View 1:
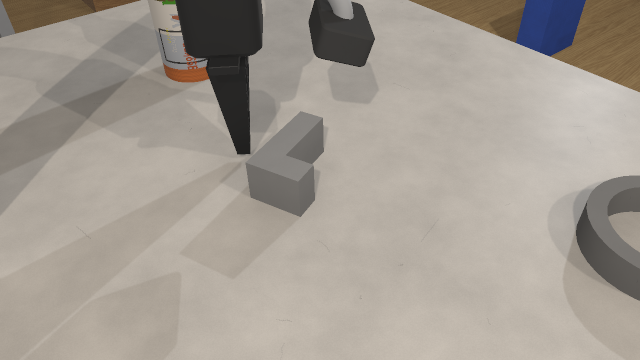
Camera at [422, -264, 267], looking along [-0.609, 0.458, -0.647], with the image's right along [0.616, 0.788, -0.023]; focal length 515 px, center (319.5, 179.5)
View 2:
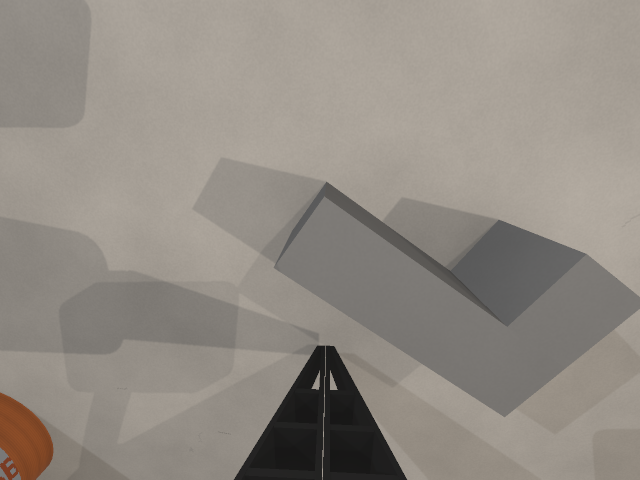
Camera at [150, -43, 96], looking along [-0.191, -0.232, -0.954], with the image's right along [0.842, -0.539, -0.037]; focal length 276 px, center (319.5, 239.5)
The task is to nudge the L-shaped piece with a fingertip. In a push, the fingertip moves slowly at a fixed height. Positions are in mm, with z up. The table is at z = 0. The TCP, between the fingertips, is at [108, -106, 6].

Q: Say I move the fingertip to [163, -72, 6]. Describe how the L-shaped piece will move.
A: It slides, and turns clockwise by about 50° (seen from above).

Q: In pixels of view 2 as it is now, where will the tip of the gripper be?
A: [413, 210]
